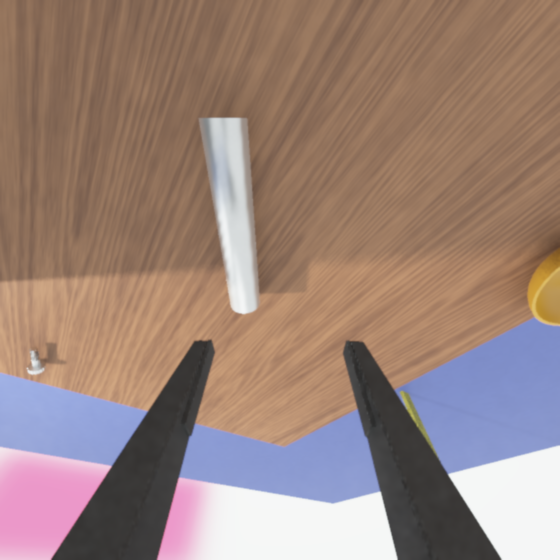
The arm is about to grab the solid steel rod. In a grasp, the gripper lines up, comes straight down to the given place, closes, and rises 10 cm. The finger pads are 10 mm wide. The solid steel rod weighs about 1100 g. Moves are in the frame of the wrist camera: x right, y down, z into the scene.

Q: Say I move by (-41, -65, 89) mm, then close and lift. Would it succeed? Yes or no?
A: No

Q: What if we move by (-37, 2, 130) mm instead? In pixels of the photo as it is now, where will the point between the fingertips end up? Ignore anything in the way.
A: (245, 311)

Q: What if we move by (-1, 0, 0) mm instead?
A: (276, 345)

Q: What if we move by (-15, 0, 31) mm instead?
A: (255, 331)

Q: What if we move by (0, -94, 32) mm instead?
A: (279, 181)
